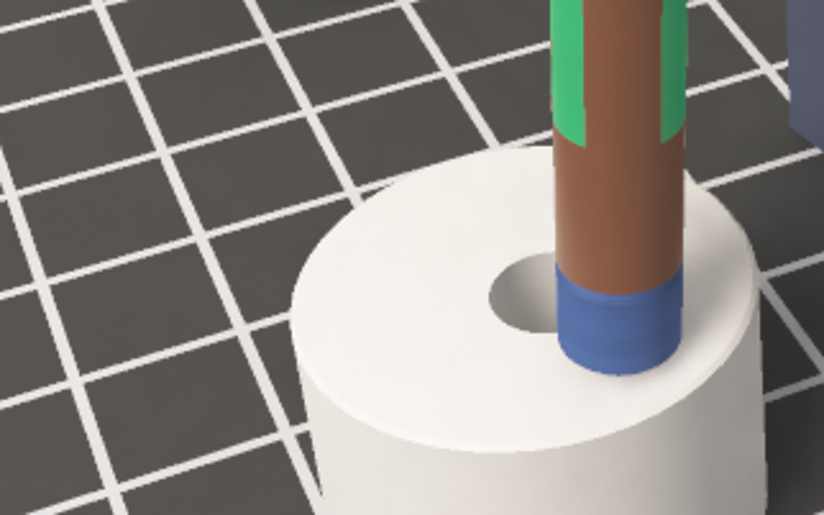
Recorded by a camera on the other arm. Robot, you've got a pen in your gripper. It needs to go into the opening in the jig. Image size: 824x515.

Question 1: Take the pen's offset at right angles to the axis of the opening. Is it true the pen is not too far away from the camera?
Yes
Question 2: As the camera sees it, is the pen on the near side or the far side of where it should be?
the near side
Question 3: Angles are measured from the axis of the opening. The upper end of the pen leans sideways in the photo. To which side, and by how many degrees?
Right, 4°
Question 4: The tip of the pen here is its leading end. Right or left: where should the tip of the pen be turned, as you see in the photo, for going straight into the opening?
right
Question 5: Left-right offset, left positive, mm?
-5 mm
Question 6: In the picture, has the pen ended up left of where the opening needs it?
No
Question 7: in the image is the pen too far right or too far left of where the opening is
too far right
